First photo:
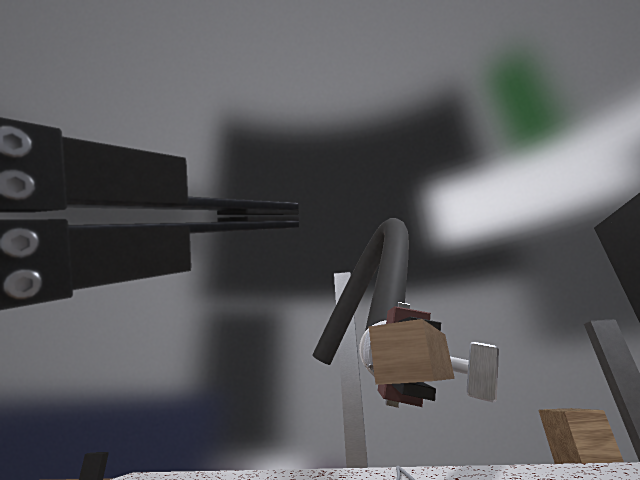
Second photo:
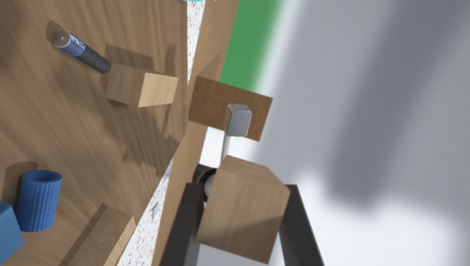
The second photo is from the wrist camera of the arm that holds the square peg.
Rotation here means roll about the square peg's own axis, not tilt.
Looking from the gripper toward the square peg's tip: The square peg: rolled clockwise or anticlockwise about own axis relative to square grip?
Clockwise
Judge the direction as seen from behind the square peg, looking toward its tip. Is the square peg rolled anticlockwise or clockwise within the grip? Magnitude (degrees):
16° clockwise
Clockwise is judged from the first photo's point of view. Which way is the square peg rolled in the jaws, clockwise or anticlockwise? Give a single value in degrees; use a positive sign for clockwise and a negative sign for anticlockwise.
-16
